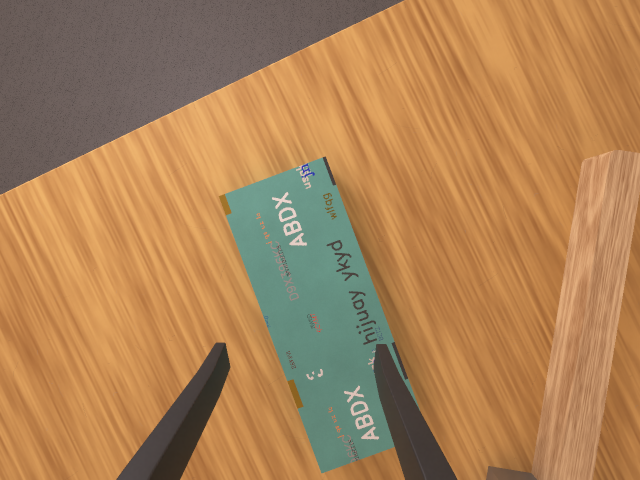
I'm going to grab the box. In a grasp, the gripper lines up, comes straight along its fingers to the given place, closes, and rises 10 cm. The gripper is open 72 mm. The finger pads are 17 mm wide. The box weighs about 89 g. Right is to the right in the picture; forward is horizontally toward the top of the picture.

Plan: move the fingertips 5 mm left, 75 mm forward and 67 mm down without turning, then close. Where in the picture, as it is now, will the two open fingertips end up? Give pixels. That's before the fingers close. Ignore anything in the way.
(253, 216) and (349, 216)

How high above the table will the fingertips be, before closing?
10 mm

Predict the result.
A finger hits the box on the way in.

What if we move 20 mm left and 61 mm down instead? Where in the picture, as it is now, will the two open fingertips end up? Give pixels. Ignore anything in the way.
(230, 318) and (330, 319)

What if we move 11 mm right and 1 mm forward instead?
(251, 352) and (397, 353)
